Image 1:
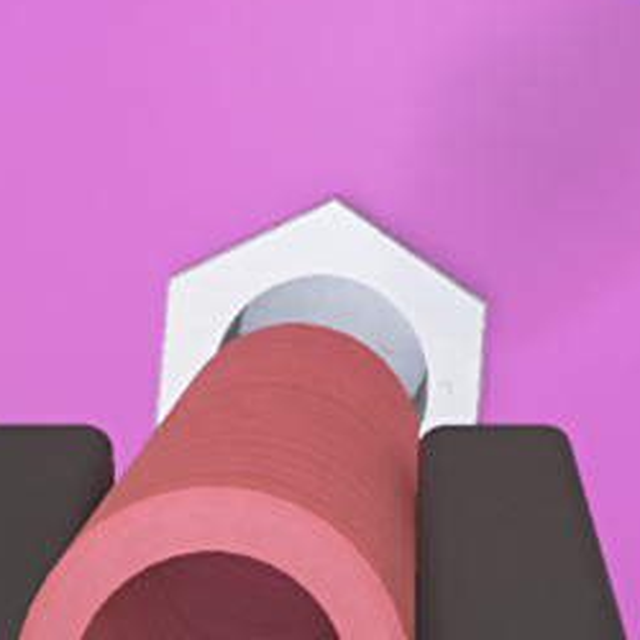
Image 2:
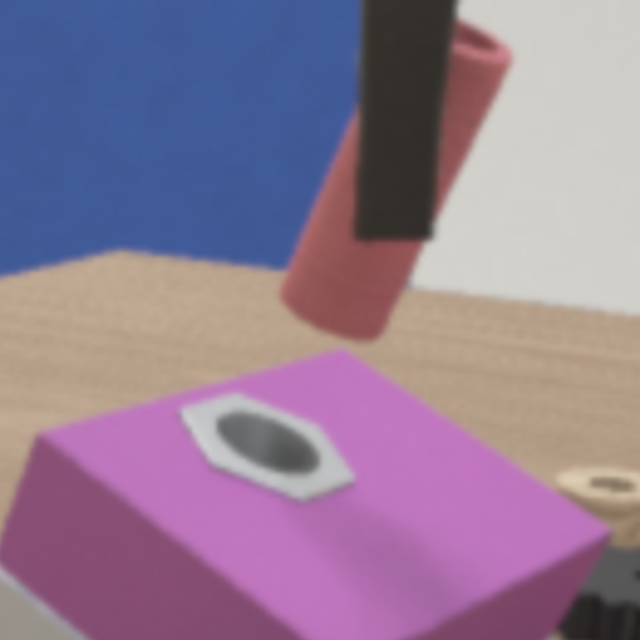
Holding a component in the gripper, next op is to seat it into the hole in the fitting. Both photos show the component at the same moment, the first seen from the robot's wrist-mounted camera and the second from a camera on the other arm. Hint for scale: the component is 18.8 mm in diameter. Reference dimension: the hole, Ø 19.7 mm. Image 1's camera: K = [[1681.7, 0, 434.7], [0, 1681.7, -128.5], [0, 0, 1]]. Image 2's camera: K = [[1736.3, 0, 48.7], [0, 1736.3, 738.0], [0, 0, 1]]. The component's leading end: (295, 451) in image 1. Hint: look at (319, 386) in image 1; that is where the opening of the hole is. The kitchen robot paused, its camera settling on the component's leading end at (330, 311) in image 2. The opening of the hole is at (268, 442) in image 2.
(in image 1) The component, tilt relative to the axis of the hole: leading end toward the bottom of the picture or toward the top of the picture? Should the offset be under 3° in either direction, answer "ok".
ok
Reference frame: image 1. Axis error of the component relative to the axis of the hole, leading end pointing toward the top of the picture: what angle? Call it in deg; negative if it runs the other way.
0.0
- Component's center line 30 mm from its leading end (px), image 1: (251, 579)
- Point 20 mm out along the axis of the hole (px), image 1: (302, 438)
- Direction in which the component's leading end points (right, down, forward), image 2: [-0.31, 0.74, 0.60]
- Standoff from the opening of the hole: 26.1 mm
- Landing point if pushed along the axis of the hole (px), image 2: (271, 443)
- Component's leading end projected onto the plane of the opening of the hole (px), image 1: (319, 380)
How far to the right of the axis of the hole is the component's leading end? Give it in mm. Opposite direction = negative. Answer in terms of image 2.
0.4
